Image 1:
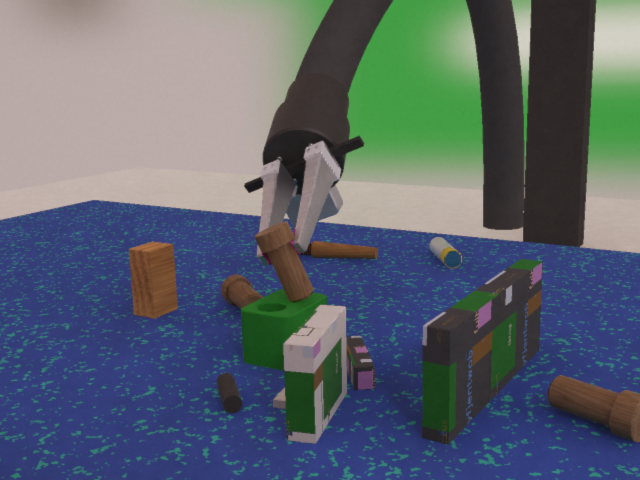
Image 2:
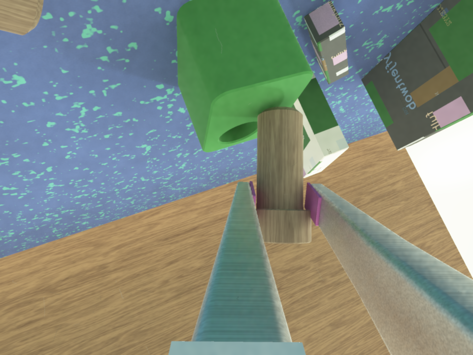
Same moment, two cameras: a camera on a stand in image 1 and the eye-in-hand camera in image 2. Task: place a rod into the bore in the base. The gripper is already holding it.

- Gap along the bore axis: 0.36 cm
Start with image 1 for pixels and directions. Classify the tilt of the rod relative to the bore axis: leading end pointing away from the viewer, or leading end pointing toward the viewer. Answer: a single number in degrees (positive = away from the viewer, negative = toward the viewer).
-3
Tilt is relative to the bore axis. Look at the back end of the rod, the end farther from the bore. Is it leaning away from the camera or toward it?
Away
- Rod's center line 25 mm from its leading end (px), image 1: [289, 269]
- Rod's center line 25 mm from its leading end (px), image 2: [279, 164]
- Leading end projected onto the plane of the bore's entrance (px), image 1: [302, 301]
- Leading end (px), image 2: [280, 113]
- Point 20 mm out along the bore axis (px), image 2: [253, 166]
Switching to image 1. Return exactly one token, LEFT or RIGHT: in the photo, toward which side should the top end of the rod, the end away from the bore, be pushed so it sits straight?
RIGHT
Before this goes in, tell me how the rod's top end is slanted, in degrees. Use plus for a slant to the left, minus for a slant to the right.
+23°
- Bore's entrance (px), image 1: [271, 306]
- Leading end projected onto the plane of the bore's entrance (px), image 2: [277, 106]
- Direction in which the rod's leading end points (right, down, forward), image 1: [0.41, 0.90, 0.17]
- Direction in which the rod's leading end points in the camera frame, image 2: [0.02, -0.99, 0.11]
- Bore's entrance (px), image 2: [239, 133]
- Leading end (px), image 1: [302, 297]
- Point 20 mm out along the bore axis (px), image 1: [270, 282]
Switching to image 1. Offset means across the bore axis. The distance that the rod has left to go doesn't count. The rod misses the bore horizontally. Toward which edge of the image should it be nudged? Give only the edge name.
left
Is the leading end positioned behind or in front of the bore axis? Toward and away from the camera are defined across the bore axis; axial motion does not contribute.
Behind
